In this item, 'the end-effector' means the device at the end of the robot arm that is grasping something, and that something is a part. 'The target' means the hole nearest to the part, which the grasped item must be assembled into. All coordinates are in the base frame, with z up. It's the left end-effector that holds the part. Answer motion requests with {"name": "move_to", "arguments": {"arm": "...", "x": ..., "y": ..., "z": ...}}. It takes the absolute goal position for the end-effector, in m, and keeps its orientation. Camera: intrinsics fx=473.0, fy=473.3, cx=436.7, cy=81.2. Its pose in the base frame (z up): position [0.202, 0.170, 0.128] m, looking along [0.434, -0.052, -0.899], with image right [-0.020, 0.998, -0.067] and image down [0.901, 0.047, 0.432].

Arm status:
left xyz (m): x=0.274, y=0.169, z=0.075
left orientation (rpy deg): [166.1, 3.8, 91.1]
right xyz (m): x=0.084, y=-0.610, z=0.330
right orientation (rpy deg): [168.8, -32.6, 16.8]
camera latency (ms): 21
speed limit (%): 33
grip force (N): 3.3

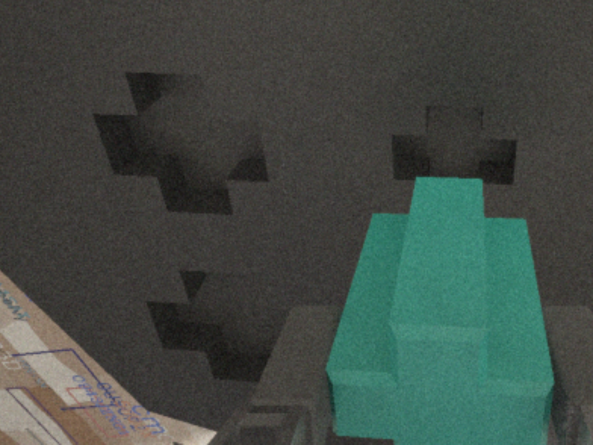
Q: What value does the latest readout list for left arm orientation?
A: [166.1, 3.8, 91.1]
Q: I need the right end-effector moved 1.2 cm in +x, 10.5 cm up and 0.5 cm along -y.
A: {"name": "move_to", "arguments": {"arm": "right", "x": 0.096, "y": -0.615, "z": 0.435}}
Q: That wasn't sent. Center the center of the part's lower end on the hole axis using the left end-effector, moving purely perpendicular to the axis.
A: {"name": "move_to", "arguments": {"arm": "left", "x": 0.274, "y": 0.169, "z": 0.075}}
